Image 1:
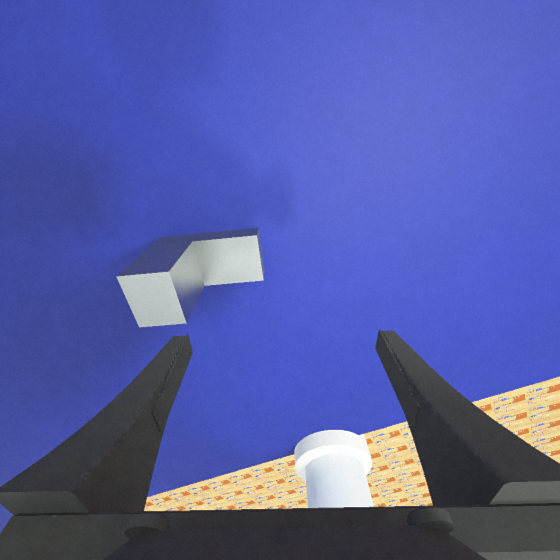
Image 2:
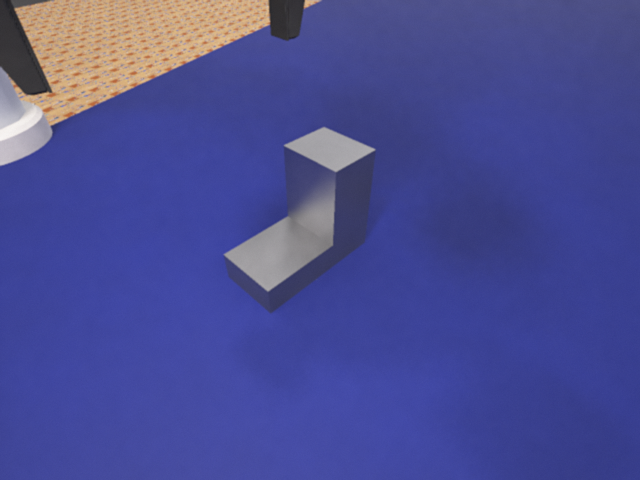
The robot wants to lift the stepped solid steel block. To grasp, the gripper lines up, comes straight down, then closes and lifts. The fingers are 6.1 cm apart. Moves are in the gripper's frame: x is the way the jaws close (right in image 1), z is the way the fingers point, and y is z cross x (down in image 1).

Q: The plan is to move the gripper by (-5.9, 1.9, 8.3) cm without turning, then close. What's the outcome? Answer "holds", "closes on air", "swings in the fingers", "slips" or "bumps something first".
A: holds

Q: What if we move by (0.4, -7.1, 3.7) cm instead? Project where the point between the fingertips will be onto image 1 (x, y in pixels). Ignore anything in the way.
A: (289, 91)

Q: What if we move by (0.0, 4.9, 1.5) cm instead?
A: (285, 400)
